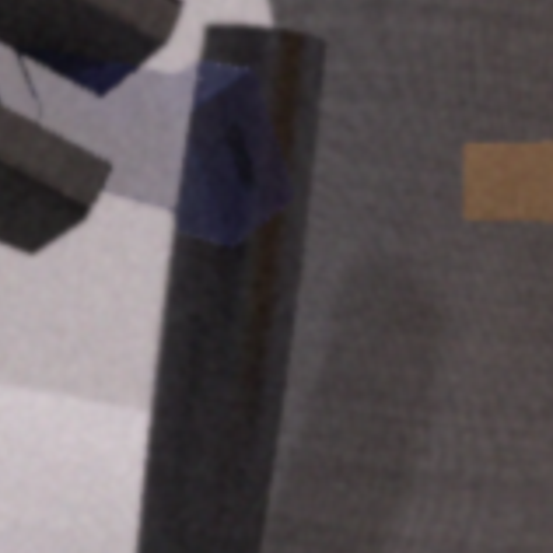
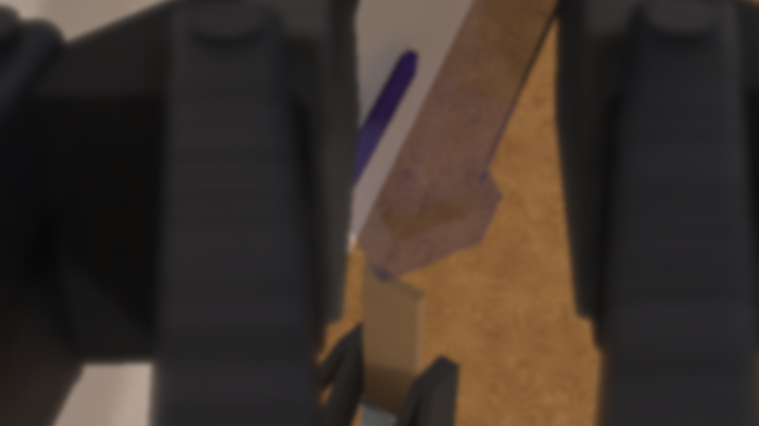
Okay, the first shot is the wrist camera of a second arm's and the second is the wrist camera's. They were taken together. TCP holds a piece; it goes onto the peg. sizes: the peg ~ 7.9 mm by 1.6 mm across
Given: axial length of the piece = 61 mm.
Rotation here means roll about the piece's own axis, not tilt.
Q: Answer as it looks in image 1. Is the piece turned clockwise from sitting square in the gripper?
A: Yes
